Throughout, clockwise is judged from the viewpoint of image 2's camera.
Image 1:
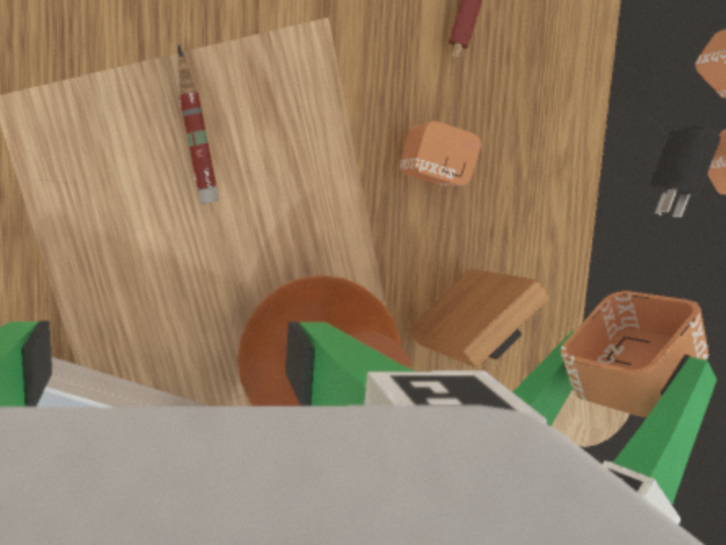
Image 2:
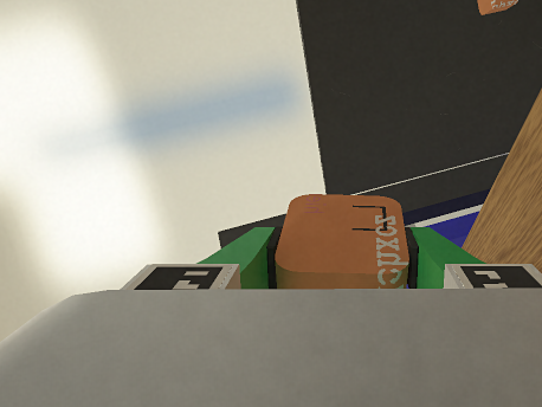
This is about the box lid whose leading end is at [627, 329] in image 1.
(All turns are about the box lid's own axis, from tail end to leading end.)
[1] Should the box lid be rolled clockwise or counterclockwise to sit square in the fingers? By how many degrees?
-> 2° counterclockwise
